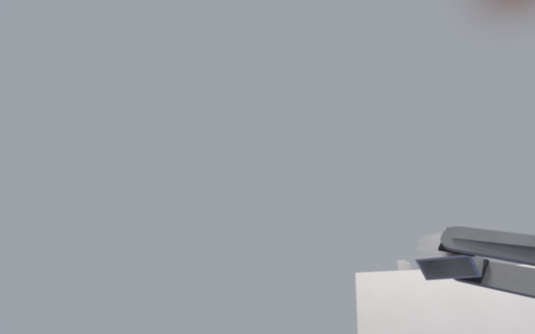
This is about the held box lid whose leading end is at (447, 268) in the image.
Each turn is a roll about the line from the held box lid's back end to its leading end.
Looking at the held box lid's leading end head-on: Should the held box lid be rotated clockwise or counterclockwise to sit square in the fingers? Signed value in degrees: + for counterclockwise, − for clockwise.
-9.4

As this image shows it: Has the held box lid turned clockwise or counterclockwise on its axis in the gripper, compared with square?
counterclockwise
